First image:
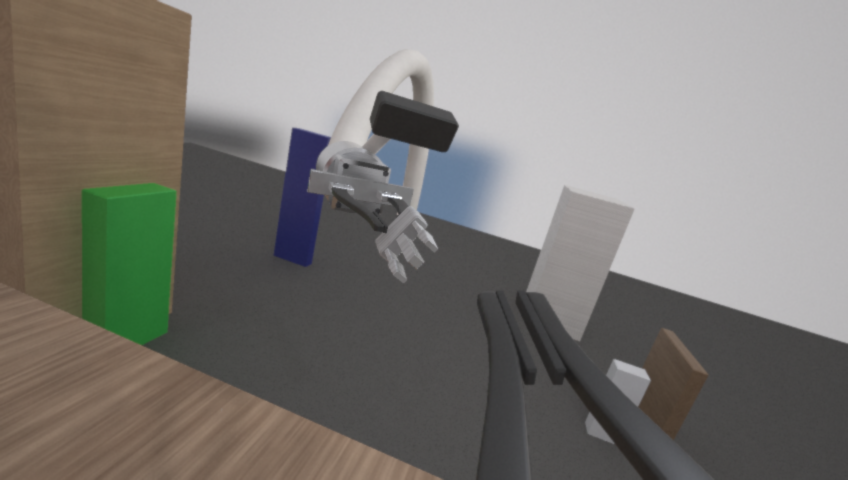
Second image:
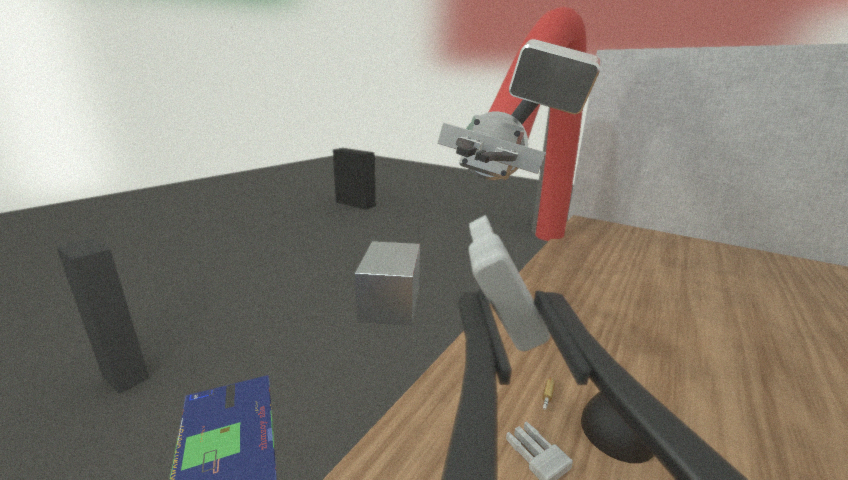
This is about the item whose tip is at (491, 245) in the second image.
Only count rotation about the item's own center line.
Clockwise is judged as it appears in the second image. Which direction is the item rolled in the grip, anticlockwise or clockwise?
Anticlockwise
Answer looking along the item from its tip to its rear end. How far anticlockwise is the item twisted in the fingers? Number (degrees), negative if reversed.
-32
